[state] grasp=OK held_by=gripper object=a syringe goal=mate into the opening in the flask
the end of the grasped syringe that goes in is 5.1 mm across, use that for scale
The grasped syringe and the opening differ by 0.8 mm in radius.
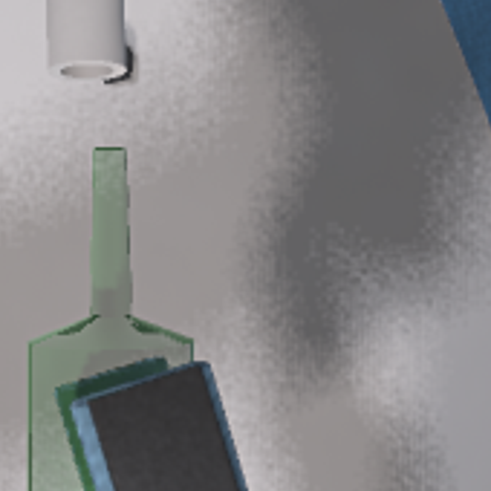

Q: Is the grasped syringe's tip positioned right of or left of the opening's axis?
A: right

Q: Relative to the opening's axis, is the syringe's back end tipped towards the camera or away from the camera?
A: away

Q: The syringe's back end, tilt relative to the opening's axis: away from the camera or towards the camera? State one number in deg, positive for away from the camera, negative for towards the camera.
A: 6
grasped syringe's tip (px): (109, 148)
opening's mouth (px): (86, 71)
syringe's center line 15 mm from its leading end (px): (110, 272)
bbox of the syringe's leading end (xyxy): [93, 147, 126, 149]
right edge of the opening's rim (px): (113, 70)
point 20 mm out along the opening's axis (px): (90, 232)
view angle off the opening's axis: 75°
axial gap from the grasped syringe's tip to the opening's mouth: 9.9 mm
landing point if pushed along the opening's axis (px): (107, 69)
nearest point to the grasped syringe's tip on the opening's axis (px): (88, 149)
